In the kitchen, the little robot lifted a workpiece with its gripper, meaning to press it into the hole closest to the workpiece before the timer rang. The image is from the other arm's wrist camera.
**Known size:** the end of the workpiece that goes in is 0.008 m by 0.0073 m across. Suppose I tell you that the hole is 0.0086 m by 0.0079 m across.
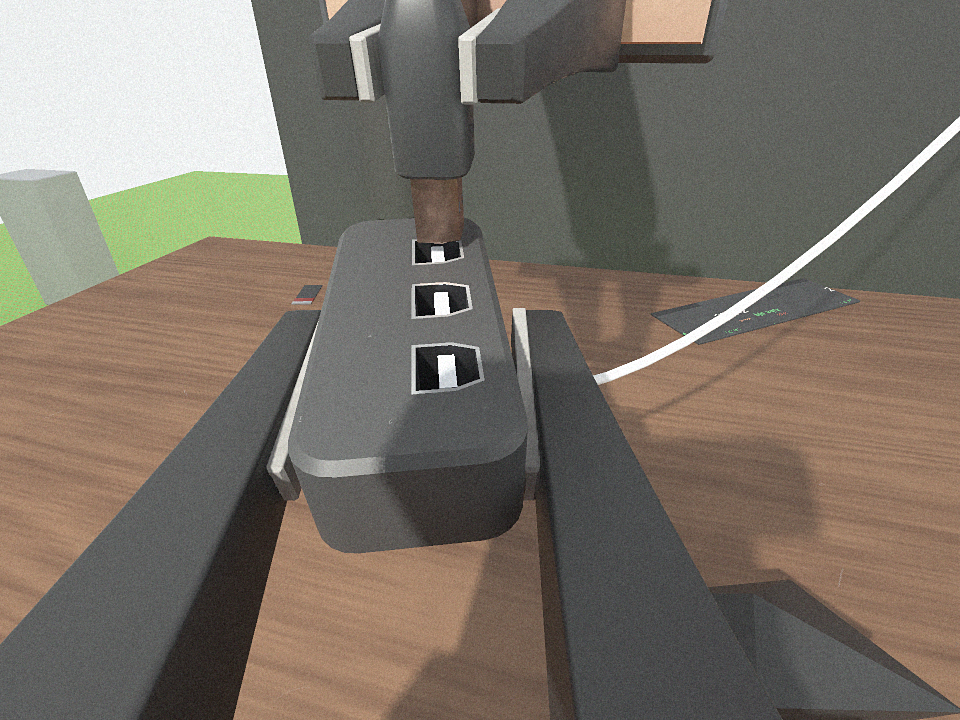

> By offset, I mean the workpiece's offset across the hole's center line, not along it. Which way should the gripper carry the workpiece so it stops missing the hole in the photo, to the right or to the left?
It should carry it to the left.
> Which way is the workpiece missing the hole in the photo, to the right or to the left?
It's missing it to the right.
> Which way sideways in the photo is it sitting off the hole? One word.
right
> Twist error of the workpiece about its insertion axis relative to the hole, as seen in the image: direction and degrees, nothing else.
clockwise 11°
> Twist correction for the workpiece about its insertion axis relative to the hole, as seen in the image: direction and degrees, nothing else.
counterclockwise 11°
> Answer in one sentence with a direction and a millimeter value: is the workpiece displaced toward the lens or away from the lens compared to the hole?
It is displaced 2.4 mm away from the lens.
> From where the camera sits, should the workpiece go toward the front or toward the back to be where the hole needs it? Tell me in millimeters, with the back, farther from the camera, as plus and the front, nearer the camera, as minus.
-2.4 mm
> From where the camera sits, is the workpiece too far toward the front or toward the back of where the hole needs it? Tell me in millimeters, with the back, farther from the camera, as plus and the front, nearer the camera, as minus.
+2.4 mm
